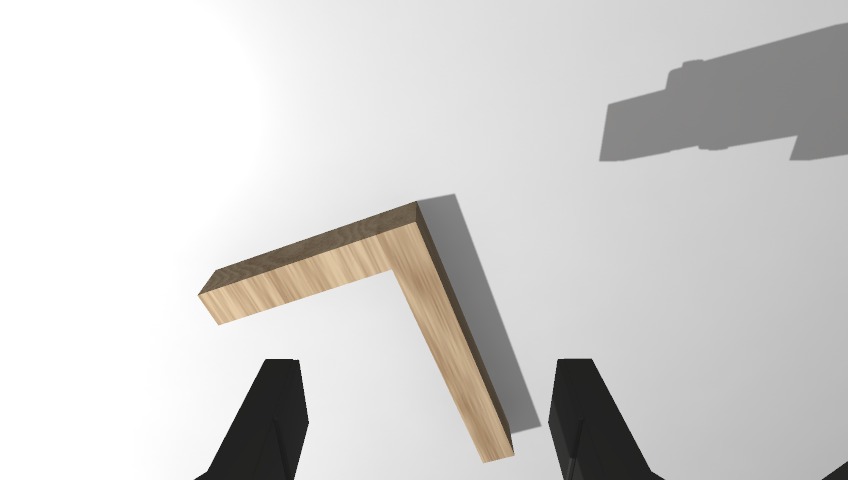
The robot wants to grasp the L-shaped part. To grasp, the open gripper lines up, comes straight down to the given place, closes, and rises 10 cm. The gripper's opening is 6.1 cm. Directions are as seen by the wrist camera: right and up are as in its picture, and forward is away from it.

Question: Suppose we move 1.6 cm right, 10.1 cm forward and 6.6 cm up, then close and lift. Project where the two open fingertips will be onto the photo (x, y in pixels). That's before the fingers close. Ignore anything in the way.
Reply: (394, 177) and (530, 176)

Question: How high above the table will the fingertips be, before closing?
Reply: 1.4 cm

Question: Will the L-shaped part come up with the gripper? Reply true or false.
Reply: false

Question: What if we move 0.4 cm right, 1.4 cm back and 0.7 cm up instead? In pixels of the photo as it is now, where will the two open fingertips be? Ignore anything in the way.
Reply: (306, 380) and (585, 379)

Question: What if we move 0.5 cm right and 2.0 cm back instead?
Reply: (306, 420) and (601, 420)

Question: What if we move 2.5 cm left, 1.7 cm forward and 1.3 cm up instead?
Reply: (227, 328) and (445, 328)

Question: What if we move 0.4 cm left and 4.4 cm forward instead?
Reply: (322, 352) and (505, 351)

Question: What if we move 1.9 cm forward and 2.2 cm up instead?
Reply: (319, 294) and (534, 294)

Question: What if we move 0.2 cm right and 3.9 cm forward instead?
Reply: (340, 355) and (528, 355)

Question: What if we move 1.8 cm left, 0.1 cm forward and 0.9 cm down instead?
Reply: (230, 427) and (476, 427)
